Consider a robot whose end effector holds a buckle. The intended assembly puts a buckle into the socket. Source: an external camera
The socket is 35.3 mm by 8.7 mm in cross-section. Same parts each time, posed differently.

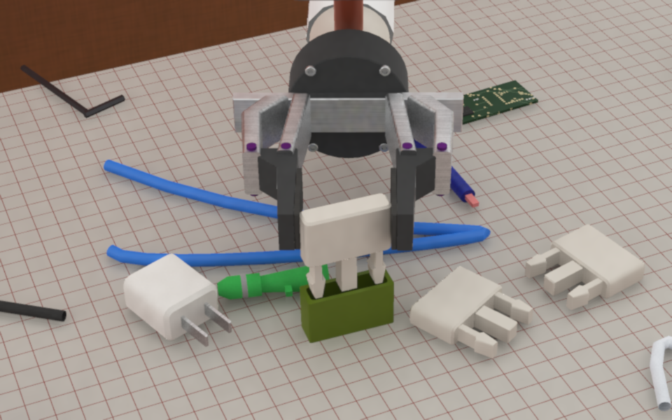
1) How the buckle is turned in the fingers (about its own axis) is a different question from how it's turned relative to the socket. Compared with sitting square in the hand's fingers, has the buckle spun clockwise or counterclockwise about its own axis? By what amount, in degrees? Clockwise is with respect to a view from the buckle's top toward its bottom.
counterclockwise, 20°
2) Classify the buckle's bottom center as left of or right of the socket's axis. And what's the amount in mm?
0 mm
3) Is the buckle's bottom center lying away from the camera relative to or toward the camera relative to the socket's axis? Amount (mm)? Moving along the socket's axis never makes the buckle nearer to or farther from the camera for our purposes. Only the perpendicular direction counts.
0 mm
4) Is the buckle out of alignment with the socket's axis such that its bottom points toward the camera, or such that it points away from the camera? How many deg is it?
0°
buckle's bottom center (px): [346, 285]
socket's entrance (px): [346, 285]
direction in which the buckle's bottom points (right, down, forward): [0.01, 0.79, 0.61]

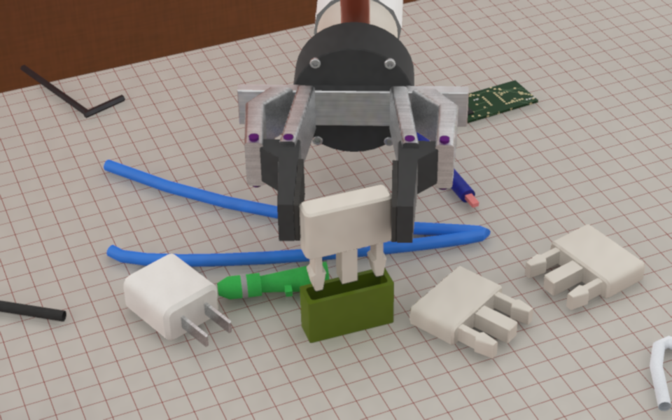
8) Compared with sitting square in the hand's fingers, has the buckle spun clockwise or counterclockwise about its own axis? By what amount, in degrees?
counterclockwise, 22°
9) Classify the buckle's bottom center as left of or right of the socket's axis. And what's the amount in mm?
0 mm
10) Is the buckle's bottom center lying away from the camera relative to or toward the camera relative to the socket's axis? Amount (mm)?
0 mm
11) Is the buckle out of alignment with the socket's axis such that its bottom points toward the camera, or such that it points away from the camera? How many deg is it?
0°
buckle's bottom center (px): [346, 277]
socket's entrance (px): [346, 285]
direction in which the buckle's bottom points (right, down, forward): [0.02, 0.80, 0.60]

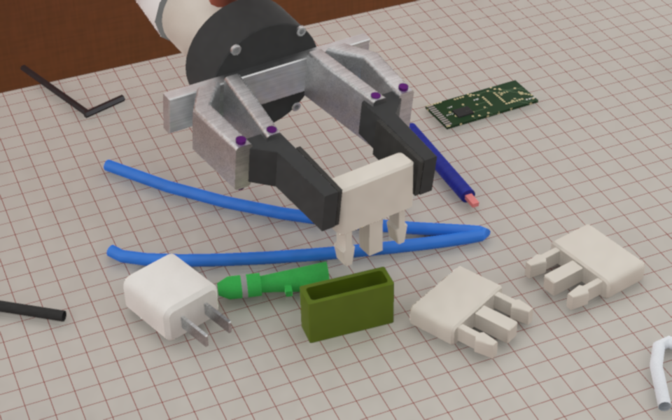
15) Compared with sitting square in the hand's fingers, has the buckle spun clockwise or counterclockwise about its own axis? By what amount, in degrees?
0°
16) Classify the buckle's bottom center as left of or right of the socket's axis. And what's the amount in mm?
right, 10 mm
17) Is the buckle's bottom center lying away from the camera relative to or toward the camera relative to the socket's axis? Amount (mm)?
away, 13 mm
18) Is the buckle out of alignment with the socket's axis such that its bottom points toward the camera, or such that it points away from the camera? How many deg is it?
0°
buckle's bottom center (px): [370, 249]
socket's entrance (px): [346, 285]
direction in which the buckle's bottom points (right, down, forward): [0.01, 0.80, 0.60]

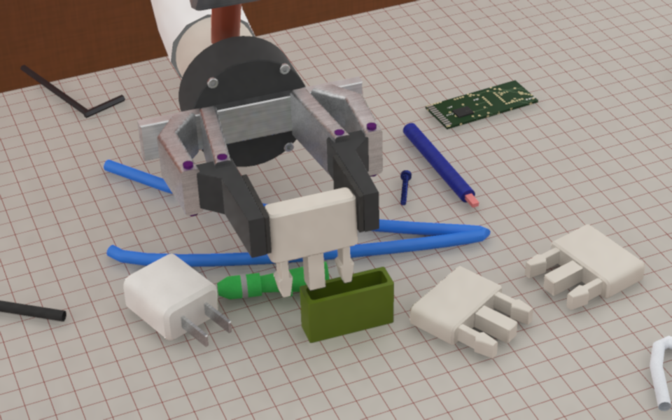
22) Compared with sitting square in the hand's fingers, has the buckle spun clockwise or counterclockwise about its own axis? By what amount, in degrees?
0°
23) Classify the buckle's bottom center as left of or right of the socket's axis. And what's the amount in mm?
left, 14 mm
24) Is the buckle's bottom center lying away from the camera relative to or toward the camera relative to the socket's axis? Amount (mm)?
toward, 3 mm
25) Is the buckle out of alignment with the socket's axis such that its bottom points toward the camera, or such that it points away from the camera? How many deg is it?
toward, 5°
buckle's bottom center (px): [314, 284]
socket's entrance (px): [346, 285]
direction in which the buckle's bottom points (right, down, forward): [0.05, 0.85, 0.53]

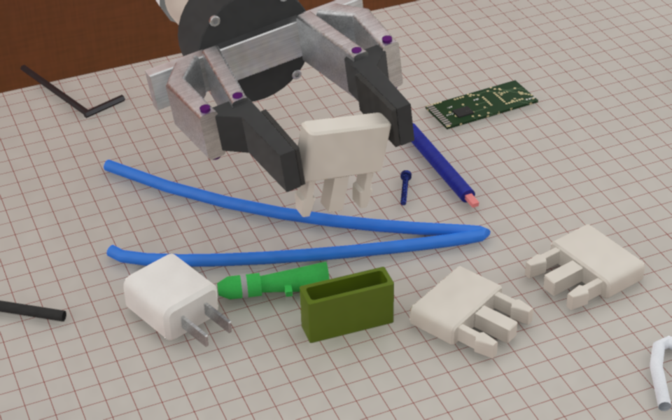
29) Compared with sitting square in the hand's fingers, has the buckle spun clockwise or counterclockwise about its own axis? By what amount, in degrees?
0°
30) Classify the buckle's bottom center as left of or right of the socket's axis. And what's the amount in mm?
left, 6 mm
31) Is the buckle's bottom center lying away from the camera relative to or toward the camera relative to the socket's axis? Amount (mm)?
away, 12 mm
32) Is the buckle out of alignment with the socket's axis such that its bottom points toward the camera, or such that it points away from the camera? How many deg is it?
toward, 4°
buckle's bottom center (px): [331, 207]
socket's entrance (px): [346, 285]
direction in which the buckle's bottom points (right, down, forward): [-0.15, 0.83, 0.54]

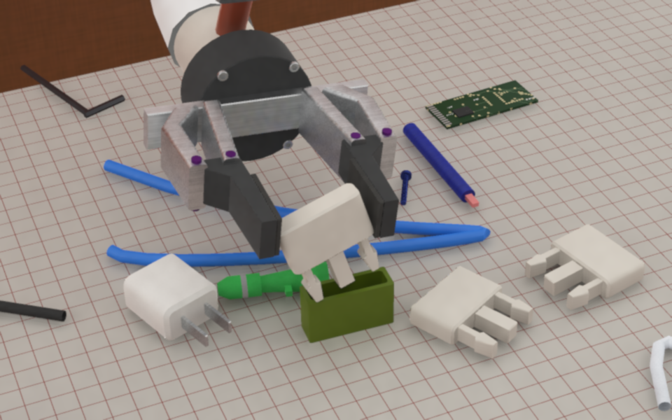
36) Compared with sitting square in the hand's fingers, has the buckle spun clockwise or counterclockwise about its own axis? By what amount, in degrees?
counterclockwise, 1°
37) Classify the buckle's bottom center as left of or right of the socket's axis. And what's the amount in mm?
left, 1 mm
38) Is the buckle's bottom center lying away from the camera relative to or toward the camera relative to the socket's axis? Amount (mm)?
toward, 2 mm
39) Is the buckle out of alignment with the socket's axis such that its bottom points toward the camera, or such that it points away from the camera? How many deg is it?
away, 2°
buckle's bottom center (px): [344, 280]
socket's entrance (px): [346, 285]
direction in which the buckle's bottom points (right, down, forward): [0.30, 0.74, 0.60]

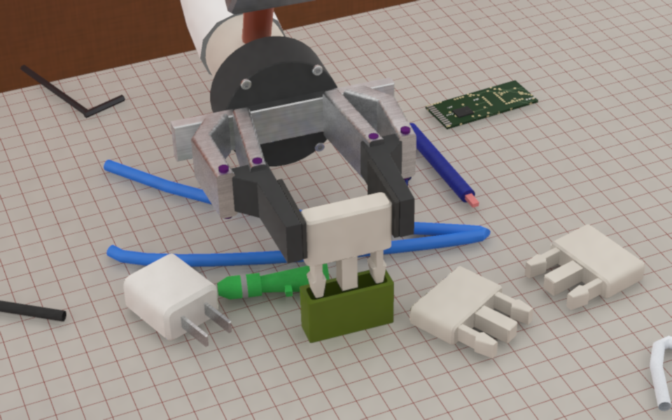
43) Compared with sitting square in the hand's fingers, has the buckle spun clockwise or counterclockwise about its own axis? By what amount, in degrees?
0°
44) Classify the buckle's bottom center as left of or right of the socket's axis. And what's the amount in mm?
0 mm
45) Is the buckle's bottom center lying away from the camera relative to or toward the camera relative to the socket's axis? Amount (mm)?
0 mm
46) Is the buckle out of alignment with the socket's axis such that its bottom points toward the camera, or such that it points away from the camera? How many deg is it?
0°
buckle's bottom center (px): [346, 284]
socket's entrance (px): [346, 285]
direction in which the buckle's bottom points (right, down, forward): [0.02, 0.80, 0.60]

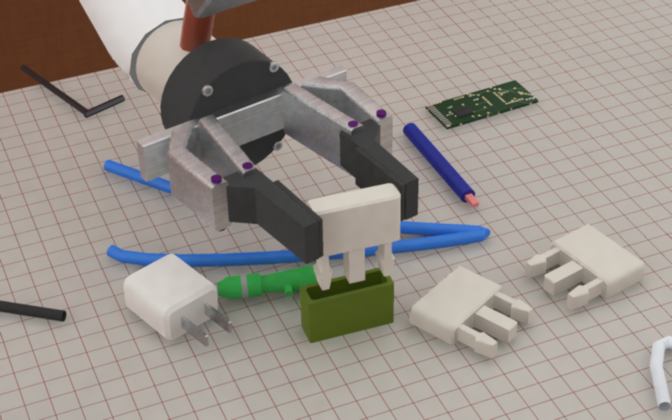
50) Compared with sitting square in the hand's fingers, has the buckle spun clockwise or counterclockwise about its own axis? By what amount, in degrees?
clockwise, 17°
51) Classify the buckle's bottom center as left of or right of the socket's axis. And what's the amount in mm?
right, 3 mm
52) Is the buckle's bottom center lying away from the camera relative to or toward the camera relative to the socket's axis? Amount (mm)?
toward, 8 mm
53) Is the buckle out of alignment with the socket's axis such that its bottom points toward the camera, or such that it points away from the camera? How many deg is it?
0°
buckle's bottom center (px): [354, 277]
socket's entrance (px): [346, 285]
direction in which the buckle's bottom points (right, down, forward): [0.02, 0.80, 0.60]
